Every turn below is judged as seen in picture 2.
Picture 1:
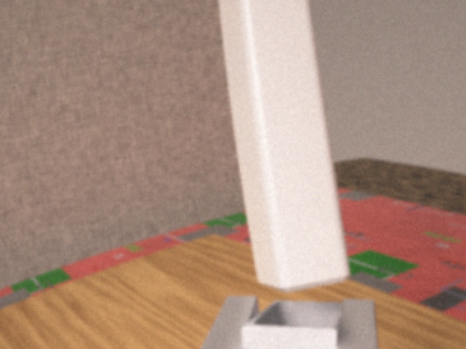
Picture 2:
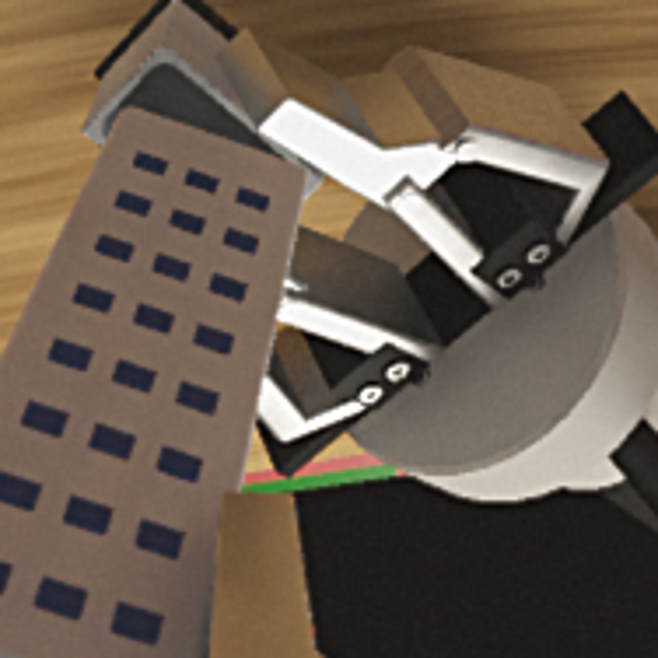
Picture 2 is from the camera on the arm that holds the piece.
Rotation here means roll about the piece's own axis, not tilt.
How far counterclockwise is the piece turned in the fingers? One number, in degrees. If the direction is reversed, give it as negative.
-17
